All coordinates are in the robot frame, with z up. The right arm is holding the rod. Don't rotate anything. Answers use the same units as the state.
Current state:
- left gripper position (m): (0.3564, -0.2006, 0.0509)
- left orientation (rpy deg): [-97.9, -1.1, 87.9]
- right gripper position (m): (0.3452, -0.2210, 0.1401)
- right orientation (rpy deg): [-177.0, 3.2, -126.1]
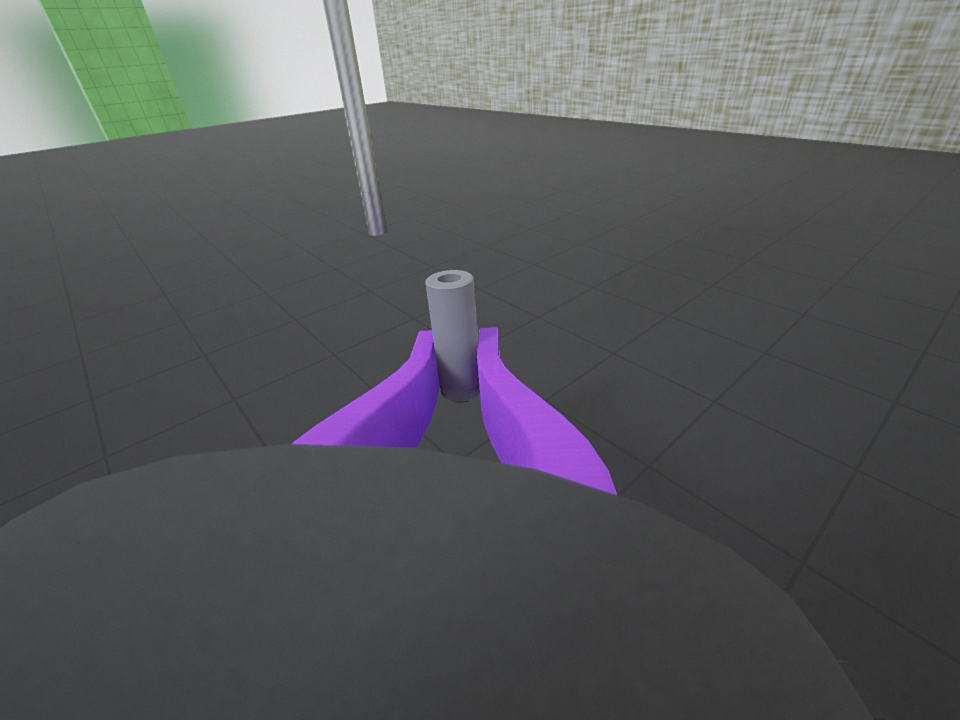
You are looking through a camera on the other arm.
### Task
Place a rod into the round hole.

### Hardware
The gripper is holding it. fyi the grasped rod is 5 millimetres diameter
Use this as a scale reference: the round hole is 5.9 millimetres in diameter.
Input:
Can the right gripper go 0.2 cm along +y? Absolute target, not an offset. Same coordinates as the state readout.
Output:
(0.3452, -0.2190, 0.1401)
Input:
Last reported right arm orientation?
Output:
[-177.0, 3.2, -126.1]
